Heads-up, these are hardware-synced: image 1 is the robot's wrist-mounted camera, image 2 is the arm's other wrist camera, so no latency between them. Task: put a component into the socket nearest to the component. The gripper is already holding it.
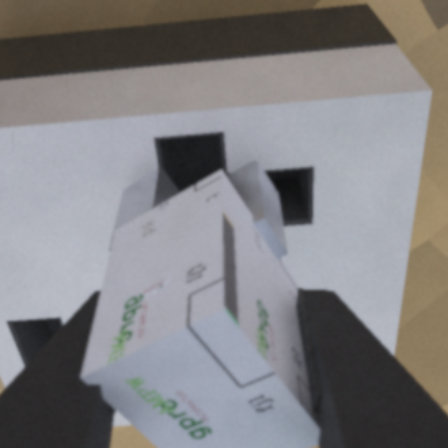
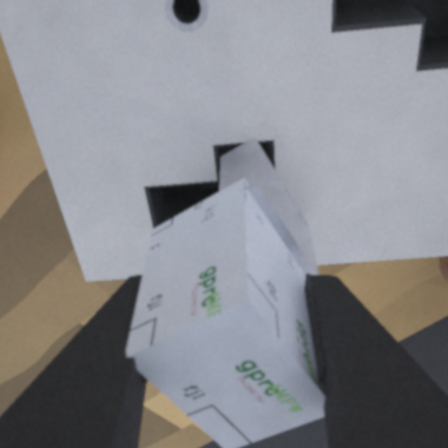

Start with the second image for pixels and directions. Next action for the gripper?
Turn the component 27° clockwise, as seen from its back end. Move the component 6 mm to the left. Then slide it straight in.
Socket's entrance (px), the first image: (238, 202)
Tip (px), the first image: (212, 204)
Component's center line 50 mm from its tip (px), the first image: (211, 351)
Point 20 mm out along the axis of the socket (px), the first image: (241, 249)
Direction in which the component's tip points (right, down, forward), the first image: [0.00, -0.64, 0.77]
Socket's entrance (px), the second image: (212, 206)
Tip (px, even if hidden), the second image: (235, 206)
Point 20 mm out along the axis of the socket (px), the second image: (210, 248)
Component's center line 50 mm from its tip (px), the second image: (235, 334)
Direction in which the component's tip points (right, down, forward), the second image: [0.00, -0.64, 0.77]
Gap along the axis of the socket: 1 mm
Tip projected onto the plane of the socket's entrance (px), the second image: (235, 205)
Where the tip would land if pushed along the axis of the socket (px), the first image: (212, 203)
